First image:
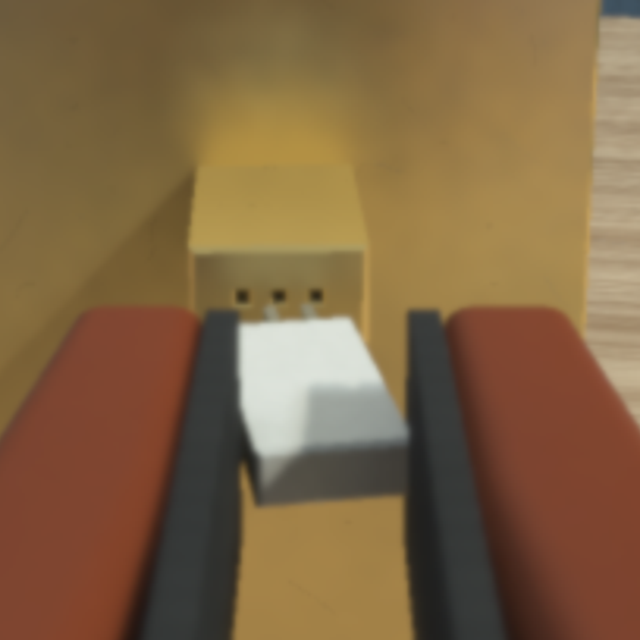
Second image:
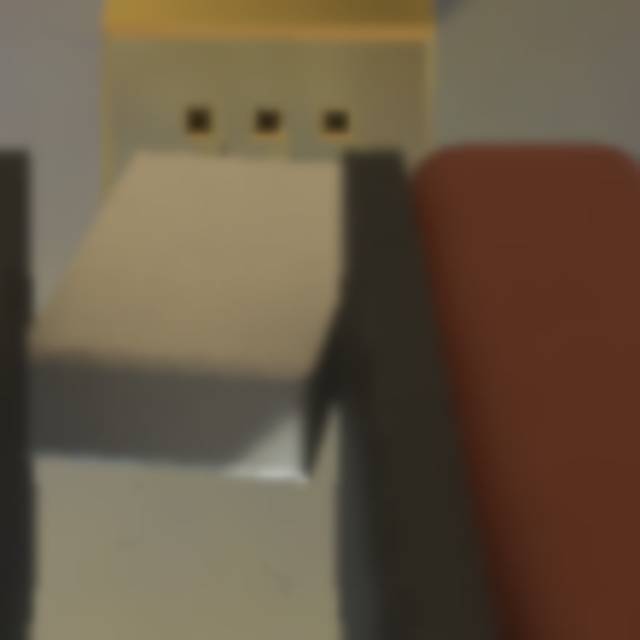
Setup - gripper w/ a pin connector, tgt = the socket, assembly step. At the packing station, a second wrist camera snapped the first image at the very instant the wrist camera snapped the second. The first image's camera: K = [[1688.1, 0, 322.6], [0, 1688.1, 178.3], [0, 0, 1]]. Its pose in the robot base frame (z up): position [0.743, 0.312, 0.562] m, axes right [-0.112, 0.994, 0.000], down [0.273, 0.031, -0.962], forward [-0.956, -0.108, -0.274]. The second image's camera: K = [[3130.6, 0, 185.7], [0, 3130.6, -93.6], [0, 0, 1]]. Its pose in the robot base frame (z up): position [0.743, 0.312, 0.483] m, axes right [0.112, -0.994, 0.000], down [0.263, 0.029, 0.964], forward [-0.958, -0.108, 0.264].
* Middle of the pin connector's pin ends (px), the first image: [269, 311]
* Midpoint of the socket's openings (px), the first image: [279, 297]
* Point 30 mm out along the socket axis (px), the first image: [288, 492]
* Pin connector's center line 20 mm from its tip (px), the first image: [320, 438]
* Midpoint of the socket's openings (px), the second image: [267, 122]
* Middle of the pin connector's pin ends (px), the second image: [286, 148]
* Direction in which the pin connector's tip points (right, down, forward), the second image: [0.18, -0.24, 0.95]
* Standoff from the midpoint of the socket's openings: 2.8 mm
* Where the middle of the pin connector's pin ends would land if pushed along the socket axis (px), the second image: [287, 123]
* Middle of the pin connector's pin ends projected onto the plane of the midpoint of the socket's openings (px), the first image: [268, 297]
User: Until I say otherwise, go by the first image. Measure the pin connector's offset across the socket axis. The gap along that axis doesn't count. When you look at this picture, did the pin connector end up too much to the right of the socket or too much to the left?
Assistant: left
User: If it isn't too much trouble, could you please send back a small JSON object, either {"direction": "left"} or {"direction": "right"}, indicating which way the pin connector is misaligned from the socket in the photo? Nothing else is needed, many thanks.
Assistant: {"direction": "left"}
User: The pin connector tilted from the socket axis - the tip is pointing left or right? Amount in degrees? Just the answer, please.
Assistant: Left, 8°
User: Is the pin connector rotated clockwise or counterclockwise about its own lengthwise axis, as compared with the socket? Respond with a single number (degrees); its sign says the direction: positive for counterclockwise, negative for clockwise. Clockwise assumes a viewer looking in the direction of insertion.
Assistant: 0
